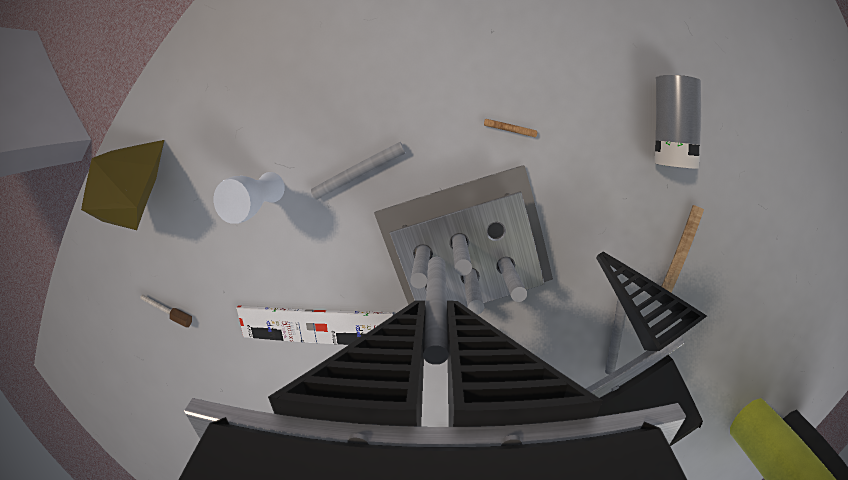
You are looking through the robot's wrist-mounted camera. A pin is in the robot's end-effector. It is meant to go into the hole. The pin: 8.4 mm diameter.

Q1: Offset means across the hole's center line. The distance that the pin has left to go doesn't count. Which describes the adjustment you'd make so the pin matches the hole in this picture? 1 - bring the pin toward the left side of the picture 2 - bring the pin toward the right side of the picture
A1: 2

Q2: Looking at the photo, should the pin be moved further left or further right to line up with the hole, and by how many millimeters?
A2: Further right, 34.9 mm

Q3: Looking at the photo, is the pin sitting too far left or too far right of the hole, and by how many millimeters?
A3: Too far left, 34.9 mm

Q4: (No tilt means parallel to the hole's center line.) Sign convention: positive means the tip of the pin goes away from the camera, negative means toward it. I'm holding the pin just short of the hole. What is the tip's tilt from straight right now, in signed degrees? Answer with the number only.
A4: -6.3
